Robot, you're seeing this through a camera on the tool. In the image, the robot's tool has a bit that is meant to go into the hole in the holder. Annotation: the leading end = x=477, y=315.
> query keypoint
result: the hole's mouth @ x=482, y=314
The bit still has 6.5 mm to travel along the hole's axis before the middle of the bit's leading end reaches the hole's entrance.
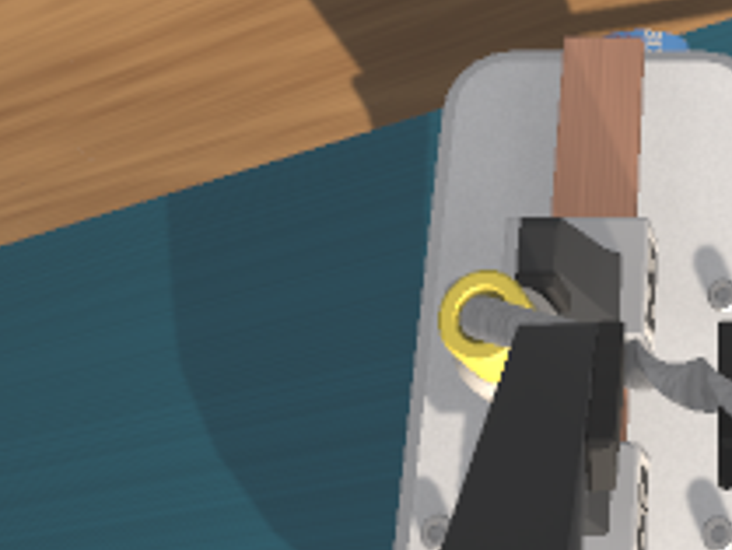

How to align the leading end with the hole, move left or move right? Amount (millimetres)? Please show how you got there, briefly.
Leading end at x=477, y=315, hole at x=482, y=314
Gap along the axis ≈ 6.5 mm
Pushed straight in, it lands at x=488, y=327
Its miss has a component of 6.8 px right
Scale that way ≈ 9.24 px/mm
Offset = 6.8 / 9.24 = 0.7 mm
Answer: 0.7 mm left
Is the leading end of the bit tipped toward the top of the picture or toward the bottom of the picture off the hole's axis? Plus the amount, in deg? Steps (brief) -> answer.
Leading end at x=477, y=315
30 mm back along its center line: x=626, y=361
If it were straight, that would be at x=415, y=249
The difference has a component of 96.2 px toward the bottom of the picture
At about 11.87 px/mm, that's 96.2 / 11.87 = 8.1 mm
Its tail end leans asin(8.1 / 30) = 16° that way, so its leading end points toward the top of the picture
Answer: 16° up
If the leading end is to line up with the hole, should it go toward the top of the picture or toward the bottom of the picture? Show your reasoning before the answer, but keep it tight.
Leading end at x=477, y=315, hole at x=482, y=314
Gap along the axis ≈ 6.5 mm
Pushed straight in, it lands at x=488, y=327
Its miss has a component of 12.6 px toward the bottom of the picture
Scale that way ≈ 9.65 px/mm
Offset = 12.6 / 9.65 = 1.3 mm
Answer: up
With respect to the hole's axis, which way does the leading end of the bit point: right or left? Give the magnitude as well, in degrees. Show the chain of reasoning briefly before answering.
Leading end at x=477, y=315
30 mm back along its center line: x=626, y=361
If it were straight, that would be at x=415, y=249
The difference has a component of 205.6 px right
At about 11.42 px/mm, that's 205.6 / 11.42 = 18.0 mm
Its tail end leans asin(18.0 / 30) = 37° that way, so its leading end points left
Answer: 37° left
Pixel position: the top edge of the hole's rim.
x=484, y=287
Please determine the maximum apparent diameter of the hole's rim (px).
57
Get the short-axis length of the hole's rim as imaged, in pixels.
51
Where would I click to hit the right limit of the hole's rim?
x=508, y=314
